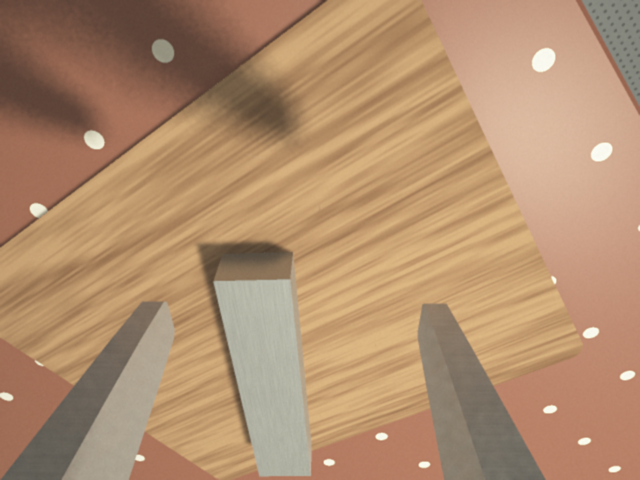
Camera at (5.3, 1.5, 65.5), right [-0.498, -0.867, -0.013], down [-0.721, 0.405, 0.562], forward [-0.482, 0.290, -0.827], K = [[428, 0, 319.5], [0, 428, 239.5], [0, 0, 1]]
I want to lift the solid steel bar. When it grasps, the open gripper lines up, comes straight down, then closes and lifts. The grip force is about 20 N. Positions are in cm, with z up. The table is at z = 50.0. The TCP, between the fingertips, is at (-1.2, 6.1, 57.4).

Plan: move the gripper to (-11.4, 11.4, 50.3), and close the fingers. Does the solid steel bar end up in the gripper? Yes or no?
No
